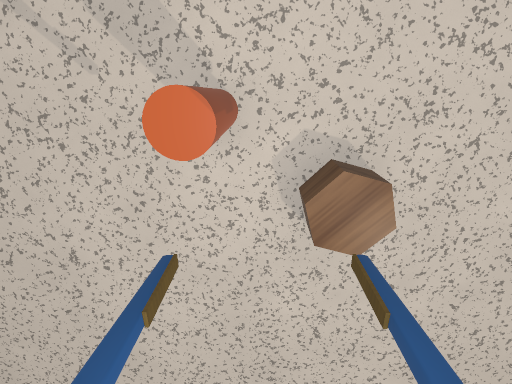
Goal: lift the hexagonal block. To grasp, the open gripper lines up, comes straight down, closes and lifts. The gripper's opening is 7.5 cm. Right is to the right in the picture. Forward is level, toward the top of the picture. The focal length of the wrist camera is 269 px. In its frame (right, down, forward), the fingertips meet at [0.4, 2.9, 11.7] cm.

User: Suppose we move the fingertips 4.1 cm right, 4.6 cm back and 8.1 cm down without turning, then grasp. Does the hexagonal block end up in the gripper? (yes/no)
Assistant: no

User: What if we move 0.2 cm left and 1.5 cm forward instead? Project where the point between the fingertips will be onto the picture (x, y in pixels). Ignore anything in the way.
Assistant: [260, 228]

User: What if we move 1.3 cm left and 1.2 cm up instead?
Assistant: [231, 276]
